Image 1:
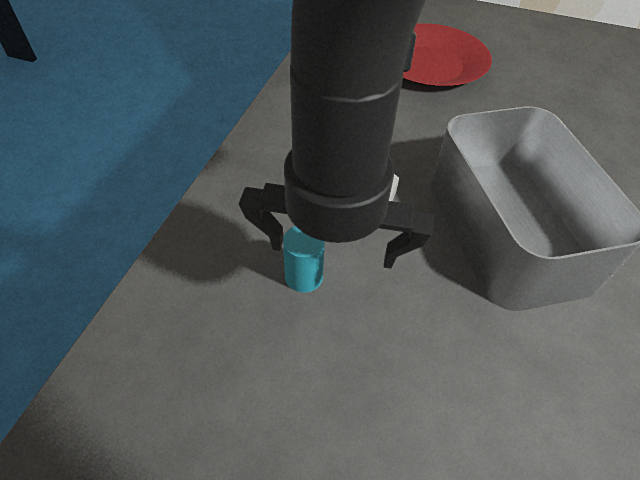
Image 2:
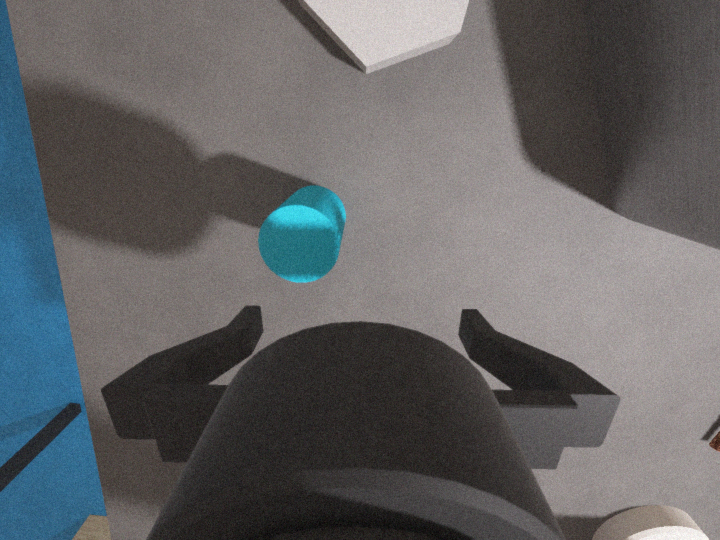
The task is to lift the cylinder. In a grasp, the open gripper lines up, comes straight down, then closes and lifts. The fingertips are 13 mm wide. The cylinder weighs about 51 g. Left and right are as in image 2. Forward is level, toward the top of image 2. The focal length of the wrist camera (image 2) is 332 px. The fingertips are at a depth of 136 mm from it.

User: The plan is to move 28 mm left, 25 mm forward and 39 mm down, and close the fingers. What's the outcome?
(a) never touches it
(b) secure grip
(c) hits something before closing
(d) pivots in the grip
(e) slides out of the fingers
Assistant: b
